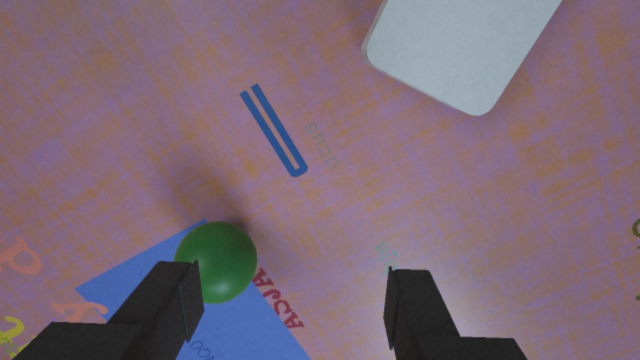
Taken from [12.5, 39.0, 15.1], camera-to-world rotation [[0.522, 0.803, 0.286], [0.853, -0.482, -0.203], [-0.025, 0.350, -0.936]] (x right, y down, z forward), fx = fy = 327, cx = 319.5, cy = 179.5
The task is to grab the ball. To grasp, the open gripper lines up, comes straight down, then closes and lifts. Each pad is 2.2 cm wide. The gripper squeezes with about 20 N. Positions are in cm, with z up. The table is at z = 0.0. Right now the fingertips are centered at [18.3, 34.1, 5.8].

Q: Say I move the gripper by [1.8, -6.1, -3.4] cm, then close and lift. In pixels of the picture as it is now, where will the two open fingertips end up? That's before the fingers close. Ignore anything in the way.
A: [154, 318] and [282, 322]

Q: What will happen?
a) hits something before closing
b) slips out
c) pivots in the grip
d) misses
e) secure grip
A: d

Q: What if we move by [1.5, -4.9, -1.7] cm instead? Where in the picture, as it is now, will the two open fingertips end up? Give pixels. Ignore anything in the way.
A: [151, 331] and [296, 336]

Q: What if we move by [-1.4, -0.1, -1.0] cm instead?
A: [186, 241] and [361, 246]

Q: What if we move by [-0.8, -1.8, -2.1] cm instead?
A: [172, 256] and [328, 262]
